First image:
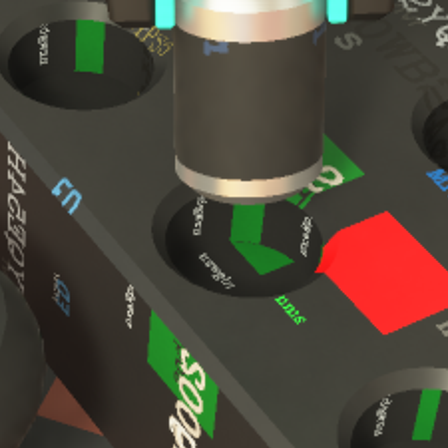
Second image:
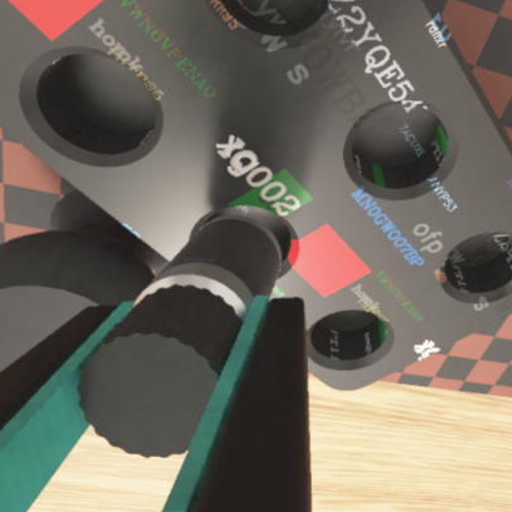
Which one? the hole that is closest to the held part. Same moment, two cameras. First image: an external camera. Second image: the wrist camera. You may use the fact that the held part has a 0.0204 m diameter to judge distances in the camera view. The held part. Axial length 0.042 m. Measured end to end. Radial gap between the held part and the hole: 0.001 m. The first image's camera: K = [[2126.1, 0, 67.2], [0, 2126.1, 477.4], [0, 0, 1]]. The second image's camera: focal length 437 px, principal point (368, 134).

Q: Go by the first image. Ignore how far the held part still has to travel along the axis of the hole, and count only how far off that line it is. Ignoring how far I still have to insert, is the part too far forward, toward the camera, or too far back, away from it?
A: It's too far back.
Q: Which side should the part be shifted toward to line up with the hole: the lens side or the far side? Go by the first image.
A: the lens side
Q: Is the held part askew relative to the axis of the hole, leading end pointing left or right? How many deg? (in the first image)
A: right, 6 degrees
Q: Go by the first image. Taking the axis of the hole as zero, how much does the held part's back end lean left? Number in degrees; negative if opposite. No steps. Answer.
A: 6
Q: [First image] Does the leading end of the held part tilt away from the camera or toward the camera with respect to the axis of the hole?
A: toward
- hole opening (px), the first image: (245, 231)
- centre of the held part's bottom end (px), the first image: (248, 179)
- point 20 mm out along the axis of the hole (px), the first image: (258, 121)
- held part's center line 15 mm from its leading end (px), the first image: (249, 78)
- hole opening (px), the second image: (245, 247)
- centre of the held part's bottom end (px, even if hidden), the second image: (238, 253)
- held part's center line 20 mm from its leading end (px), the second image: (207, 303)
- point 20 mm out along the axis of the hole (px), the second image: (230, 315)
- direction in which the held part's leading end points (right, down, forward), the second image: [-0.01, -0.19, 0.98]
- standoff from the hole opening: 6.3 mm
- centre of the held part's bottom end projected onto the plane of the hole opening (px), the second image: (242, 235)
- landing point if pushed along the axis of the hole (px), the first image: (245, 213)
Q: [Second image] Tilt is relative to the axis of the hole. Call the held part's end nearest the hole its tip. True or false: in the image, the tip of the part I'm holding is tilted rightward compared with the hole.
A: True
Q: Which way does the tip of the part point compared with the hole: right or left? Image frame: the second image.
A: Right
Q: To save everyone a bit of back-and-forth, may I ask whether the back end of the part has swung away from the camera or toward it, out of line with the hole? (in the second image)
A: Toward
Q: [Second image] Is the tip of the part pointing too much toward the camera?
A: No
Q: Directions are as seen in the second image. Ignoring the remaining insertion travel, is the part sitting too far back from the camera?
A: No.
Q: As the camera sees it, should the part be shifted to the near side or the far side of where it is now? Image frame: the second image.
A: the far side
